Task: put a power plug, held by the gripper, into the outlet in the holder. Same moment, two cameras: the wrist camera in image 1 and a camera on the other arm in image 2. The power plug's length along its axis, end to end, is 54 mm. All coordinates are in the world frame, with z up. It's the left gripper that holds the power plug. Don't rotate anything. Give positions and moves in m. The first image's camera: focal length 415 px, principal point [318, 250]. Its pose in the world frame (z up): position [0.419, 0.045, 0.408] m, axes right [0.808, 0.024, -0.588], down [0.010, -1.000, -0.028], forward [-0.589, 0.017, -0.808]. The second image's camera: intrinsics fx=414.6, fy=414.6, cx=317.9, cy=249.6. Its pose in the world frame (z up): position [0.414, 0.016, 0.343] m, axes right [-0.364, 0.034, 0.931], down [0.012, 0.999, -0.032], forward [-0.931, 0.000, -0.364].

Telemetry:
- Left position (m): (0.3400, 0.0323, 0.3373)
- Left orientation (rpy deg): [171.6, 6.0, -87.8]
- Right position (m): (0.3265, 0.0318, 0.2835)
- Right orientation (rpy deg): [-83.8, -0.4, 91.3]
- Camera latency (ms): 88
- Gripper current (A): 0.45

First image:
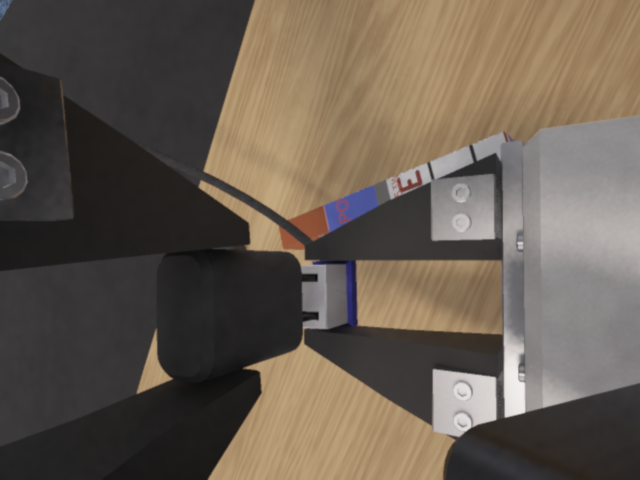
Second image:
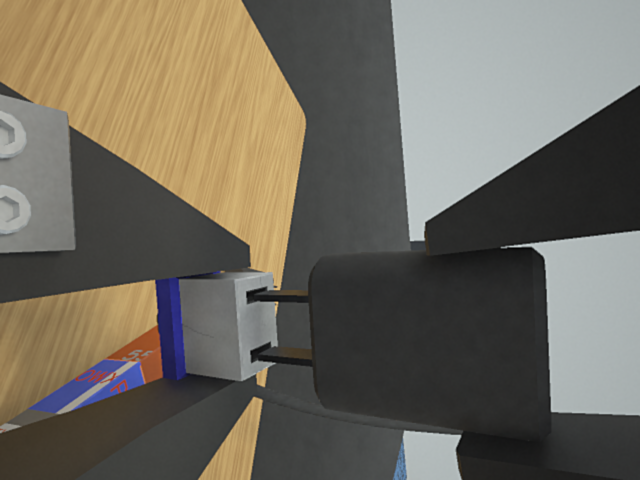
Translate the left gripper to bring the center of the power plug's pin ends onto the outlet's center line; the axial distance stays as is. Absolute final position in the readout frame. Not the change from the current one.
(0.3394, 0.0323, 0.3374)
